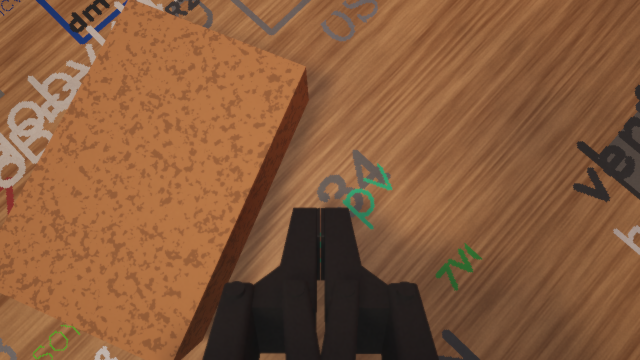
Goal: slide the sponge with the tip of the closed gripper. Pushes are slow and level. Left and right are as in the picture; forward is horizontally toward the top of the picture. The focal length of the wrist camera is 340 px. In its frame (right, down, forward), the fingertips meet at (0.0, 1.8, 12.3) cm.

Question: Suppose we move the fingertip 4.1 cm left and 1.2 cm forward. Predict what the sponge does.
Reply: It slides along with almost no turn.

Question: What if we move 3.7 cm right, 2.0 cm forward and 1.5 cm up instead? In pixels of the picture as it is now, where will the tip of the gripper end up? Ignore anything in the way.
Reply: (432, 166)

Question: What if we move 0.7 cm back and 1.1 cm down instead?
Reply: (320, 249)

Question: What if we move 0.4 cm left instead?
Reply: (310, 229)

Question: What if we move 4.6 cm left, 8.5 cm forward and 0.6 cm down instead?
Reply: (211, 23)

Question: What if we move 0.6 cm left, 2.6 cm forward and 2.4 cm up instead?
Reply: (301, 141)
